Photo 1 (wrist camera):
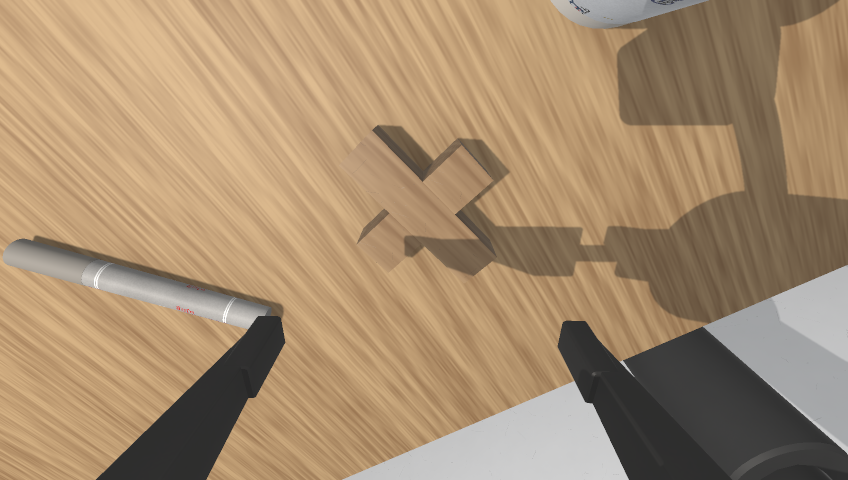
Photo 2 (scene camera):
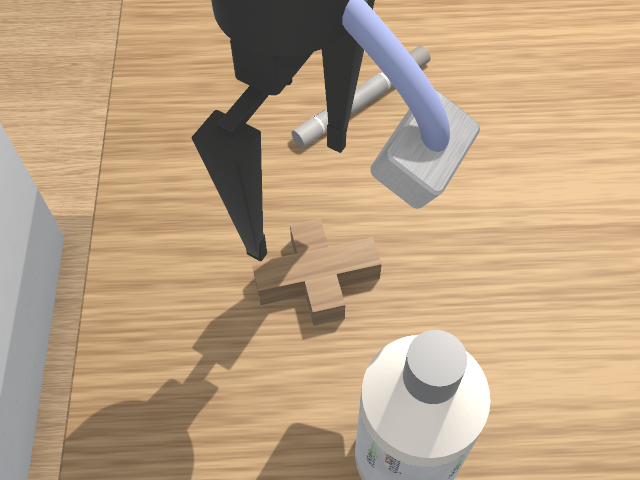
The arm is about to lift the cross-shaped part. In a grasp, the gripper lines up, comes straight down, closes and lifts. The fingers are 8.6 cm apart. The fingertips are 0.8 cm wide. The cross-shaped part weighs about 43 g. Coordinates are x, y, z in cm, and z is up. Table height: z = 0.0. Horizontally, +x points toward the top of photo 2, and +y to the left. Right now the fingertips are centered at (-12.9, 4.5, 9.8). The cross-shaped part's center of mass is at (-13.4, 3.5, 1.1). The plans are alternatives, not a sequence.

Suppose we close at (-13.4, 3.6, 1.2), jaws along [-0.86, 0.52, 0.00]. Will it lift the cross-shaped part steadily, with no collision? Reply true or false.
true

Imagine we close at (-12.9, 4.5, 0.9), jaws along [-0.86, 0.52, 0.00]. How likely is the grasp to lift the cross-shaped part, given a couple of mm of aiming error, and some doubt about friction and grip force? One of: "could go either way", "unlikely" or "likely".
likely

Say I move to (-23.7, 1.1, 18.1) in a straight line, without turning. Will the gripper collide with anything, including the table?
No.

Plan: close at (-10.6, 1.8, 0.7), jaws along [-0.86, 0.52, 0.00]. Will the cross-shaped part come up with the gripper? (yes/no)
no

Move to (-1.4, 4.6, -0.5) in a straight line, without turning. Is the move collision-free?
No

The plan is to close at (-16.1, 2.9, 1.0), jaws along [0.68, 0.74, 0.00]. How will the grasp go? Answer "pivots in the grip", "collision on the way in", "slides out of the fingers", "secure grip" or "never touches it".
collision on the way in

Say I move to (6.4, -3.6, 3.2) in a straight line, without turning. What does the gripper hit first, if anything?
Nothing

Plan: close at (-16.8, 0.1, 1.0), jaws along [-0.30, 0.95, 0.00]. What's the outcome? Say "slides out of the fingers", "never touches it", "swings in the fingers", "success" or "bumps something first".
bumps something first

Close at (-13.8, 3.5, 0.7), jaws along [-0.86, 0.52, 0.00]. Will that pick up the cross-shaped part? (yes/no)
yes

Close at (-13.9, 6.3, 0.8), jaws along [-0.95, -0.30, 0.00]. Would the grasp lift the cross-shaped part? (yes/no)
yes

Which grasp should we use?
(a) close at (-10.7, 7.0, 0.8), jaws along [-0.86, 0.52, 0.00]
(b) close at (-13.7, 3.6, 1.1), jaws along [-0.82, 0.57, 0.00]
(b)

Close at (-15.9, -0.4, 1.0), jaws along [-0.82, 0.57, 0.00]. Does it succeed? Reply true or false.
false

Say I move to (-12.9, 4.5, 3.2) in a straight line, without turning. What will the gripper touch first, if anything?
Nothing

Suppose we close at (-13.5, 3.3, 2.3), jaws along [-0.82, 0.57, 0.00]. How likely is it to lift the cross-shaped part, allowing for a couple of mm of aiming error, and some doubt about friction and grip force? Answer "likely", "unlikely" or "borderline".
borderline
